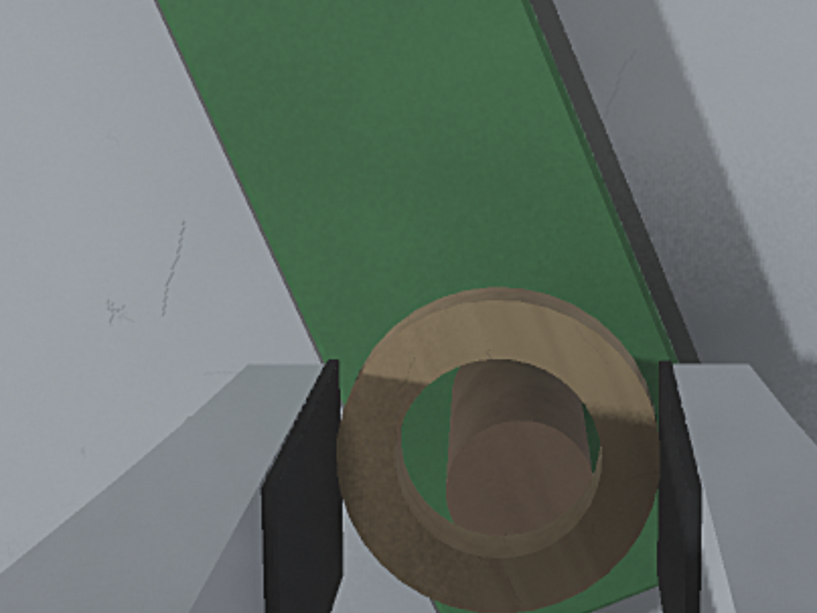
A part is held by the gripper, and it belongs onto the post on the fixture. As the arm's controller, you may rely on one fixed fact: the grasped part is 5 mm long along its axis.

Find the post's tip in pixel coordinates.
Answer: (520, 491)
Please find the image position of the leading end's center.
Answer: (500, 440)
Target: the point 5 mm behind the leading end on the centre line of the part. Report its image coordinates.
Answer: (498, 459)
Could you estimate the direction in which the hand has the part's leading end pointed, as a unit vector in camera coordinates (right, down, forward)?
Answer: [0.01, -0.18, 0.98]
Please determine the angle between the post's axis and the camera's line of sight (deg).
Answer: 21°
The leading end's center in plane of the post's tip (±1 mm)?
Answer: No
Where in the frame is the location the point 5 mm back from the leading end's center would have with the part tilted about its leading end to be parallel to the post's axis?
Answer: (500, 462)
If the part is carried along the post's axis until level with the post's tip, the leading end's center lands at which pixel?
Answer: (498, 310)
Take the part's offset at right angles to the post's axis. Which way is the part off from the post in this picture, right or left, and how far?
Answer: Left, 1.5 mm
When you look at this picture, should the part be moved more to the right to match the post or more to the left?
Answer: right
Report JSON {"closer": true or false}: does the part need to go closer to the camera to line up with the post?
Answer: {"closer": false}
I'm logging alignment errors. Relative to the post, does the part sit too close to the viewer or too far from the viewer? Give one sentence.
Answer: It sits too close to the viewer.
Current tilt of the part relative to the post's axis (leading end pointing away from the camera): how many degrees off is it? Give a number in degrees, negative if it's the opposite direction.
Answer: 3
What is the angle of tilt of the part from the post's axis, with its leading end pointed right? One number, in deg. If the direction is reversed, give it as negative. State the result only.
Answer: 2
